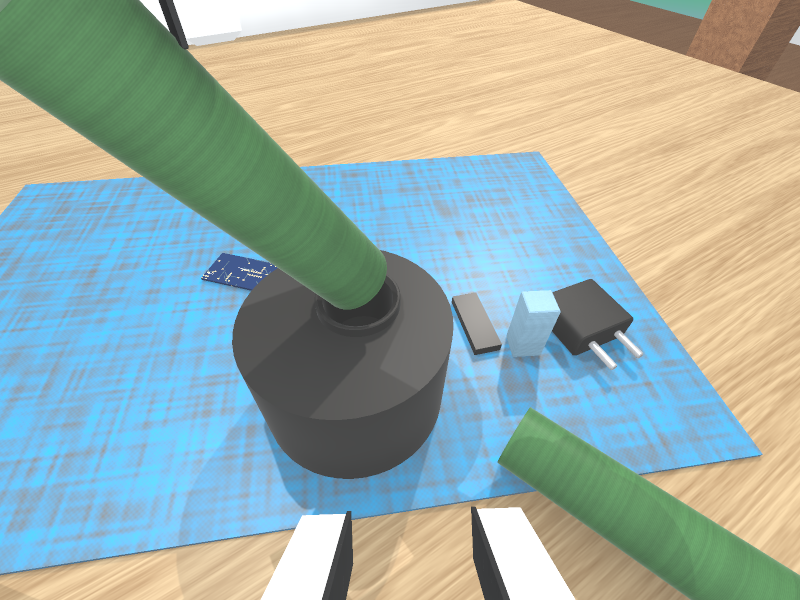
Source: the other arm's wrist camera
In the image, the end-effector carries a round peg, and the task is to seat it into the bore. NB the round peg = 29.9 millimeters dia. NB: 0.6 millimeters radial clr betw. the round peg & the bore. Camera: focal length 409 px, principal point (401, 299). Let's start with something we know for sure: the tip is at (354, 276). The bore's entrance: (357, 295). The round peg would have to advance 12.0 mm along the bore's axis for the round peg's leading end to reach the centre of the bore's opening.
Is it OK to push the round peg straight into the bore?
No. Swing the round peg's rear end 28.1 degrees to the right and 12.2 degrees away from the viewer, pivoting on its tip. Then push it straight in.
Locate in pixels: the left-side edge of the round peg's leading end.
(325, 288)
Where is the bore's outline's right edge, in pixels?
(392, 292)
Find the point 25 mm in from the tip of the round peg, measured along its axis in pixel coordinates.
(319, 246)
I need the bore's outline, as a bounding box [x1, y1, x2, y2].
[322, 270, 393, 323]
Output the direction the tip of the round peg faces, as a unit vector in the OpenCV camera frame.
[0.43, 0.39, 0.81]
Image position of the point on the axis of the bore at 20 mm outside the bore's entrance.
(354, 261)
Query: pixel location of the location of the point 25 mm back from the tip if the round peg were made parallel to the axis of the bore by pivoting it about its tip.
(350, 228)
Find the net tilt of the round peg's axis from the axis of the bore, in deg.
30.5
